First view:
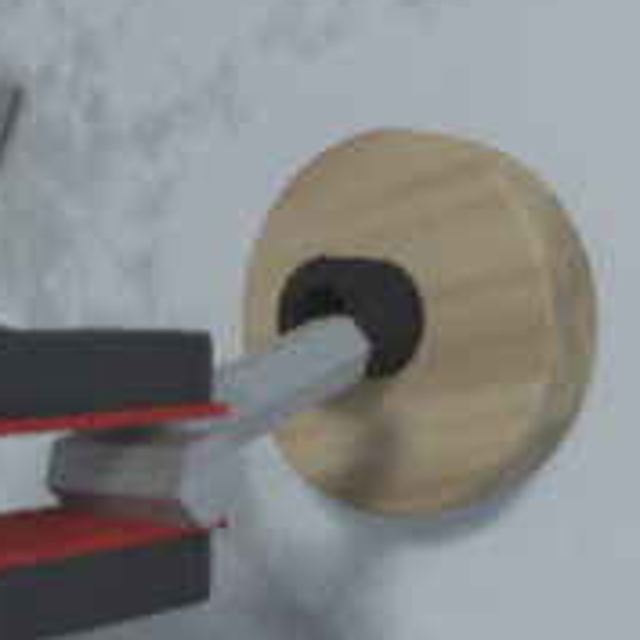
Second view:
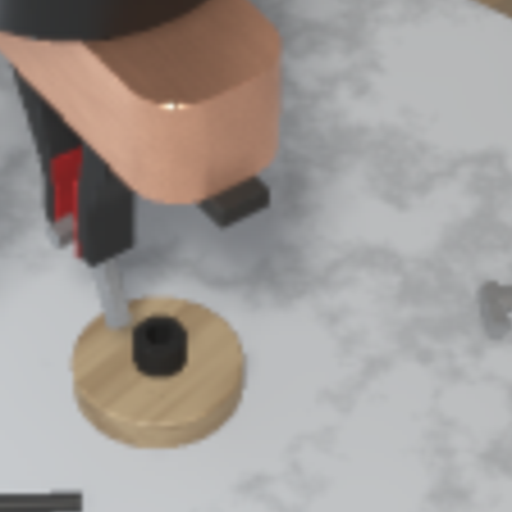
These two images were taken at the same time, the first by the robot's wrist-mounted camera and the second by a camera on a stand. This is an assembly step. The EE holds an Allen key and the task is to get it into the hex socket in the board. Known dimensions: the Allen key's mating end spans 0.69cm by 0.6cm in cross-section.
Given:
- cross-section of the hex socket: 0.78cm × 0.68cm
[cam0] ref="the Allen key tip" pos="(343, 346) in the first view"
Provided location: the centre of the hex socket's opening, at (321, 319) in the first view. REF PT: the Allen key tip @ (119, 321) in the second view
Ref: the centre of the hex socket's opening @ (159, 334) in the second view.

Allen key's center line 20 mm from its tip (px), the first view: (203, 421)
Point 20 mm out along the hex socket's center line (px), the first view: (182, 320)
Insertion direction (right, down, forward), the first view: [0.67, 0.01, 0.74]
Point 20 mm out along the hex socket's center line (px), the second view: (158, 279)
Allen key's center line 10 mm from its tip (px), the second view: (110, 288)
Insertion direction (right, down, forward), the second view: [0.01, 0.66, 0.75]
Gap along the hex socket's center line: 9 mm
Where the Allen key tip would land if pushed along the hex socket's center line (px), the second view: (119, 345)
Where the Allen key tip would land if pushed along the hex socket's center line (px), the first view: (399, 344)
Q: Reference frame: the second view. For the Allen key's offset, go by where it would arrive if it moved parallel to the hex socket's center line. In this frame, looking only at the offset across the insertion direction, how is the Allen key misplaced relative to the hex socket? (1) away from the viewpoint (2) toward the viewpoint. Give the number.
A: 2
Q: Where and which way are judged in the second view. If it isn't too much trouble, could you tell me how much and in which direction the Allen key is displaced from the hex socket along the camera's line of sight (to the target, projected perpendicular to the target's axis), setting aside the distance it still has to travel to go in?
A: 4 mm toward the camera
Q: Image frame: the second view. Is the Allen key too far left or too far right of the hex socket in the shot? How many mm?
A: Left, 10 mm
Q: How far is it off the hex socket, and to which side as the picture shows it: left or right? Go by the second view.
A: 10 mm to the left
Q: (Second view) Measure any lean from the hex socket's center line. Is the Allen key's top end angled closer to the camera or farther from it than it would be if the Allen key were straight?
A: It's angled farther from the camera.
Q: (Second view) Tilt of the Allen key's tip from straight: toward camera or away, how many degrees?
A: Toward, 13°
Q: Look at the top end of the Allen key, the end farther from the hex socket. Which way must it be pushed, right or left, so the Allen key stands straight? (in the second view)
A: Right
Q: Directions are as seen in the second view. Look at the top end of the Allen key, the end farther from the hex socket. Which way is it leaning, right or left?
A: Left
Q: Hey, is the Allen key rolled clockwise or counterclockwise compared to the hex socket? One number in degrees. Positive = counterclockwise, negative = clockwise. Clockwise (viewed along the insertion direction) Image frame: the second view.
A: -10
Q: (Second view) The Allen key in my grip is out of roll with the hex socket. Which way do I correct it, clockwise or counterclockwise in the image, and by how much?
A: Counterclockwise, by 10°.
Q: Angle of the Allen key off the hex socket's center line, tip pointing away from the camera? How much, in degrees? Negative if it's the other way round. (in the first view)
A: 1
